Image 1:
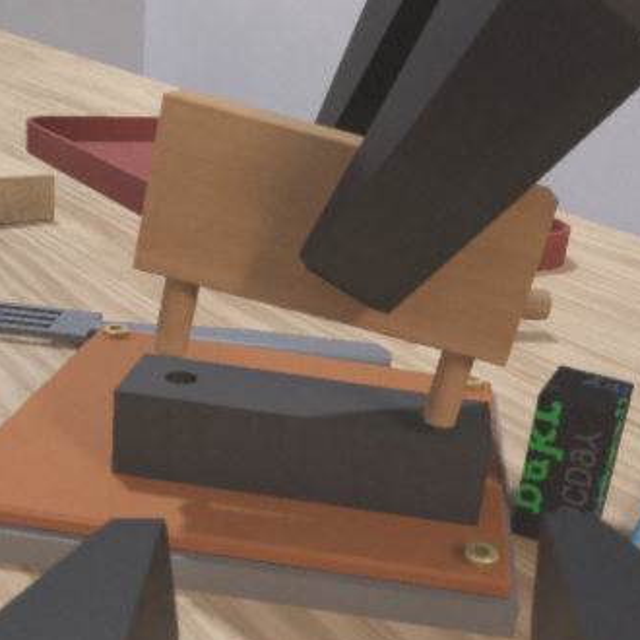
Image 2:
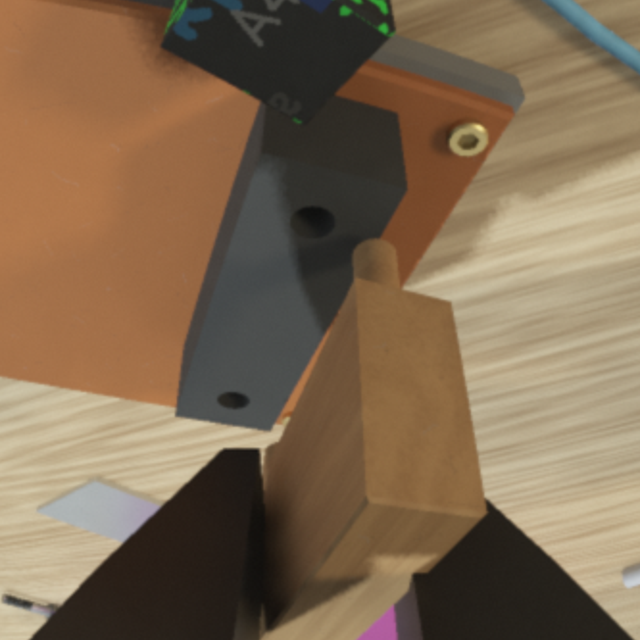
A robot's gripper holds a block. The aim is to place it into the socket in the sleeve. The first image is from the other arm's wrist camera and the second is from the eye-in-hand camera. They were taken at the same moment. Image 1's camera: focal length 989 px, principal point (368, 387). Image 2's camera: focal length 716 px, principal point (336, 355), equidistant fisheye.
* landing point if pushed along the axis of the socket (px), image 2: (319, 337)
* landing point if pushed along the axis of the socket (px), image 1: (301, 415)
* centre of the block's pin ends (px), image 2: (320, 365)
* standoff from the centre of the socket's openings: 5 mm
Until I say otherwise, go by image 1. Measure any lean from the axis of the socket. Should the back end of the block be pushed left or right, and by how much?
Left, 7°
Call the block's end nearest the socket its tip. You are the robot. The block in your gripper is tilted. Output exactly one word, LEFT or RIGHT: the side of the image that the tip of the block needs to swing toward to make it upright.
RIGHT
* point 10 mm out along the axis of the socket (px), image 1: (315, 345)
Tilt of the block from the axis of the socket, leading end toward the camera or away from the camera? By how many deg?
toward, 2 deg
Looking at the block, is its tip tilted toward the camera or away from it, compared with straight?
toward
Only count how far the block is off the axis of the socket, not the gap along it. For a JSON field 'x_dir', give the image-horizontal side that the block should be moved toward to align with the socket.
right
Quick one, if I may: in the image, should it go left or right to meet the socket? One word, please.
right
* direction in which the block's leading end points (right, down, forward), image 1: [-0.25, 0.91, 0.34]
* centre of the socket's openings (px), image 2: (266, 326)
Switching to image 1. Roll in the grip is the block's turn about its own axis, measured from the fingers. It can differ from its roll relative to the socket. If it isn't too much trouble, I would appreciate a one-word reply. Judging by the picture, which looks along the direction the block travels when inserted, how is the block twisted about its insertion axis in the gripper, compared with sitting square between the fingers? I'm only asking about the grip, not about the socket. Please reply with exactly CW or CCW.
CW
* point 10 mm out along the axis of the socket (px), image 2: (263, 380)
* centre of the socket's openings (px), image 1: (309, 396)
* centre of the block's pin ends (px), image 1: (304, 387)
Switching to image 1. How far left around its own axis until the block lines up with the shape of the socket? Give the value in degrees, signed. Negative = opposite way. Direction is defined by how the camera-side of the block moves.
1
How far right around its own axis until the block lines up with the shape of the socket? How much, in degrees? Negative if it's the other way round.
-1
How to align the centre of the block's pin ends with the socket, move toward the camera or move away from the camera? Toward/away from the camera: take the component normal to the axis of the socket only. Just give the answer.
away
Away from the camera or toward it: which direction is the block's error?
Toward the camera.
